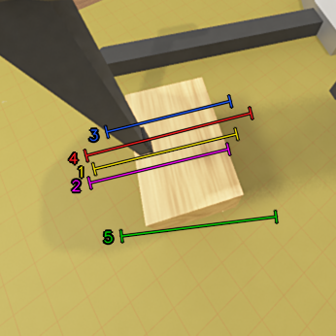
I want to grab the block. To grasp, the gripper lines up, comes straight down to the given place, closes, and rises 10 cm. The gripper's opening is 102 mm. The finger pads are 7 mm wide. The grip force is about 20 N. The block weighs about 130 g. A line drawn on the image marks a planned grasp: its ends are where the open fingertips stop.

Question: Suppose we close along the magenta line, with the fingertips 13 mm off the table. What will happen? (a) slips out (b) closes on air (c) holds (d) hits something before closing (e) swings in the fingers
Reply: c
